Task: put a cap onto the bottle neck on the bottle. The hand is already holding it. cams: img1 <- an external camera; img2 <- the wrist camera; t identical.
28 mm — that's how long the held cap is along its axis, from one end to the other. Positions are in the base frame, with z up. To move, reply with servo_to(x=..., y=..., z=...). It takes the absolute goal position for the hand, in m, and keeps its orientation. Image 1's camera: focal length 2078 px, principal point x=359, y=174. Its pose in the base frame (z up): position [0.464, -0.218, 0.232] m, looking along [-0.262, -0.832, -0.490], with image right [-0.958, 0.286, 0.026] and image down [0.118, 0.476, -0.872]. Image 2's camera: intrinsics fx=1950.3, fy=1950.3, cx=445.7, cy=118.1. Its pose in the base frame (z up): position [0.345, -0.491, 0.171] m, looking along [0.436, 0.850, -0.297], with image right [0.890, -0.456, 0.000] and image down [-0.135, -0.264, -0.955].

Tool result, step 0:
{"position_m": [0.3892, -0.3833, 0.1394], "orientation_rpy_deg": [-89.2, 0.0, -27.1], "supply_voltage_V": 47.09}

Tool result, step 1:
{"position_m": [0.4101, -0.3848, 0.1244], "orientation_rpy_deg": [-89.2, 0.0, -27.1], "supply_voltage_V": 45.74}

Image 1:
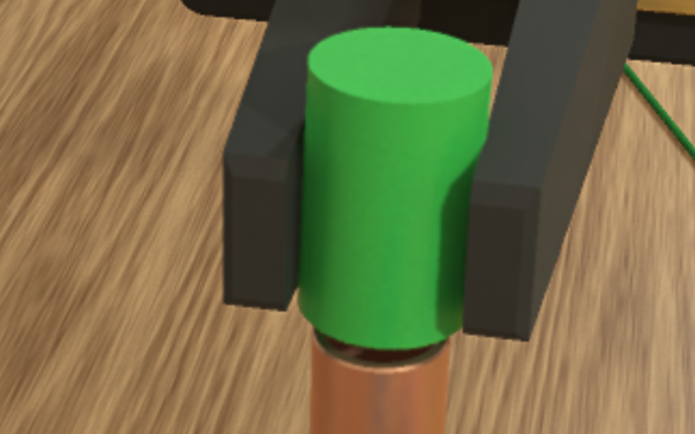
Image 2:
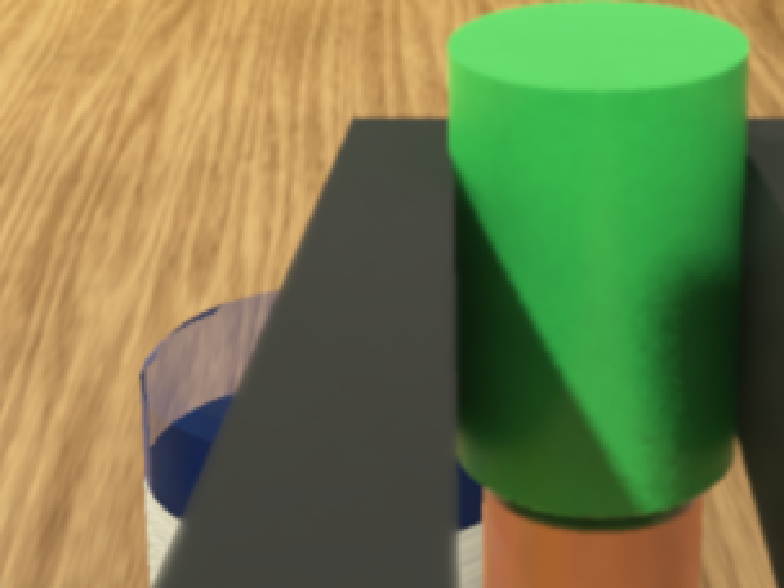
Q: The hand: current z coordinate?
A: 0.1244 m
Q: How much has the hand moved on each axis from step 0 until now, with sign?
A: [0.0209, -0.0015, -0.0150]
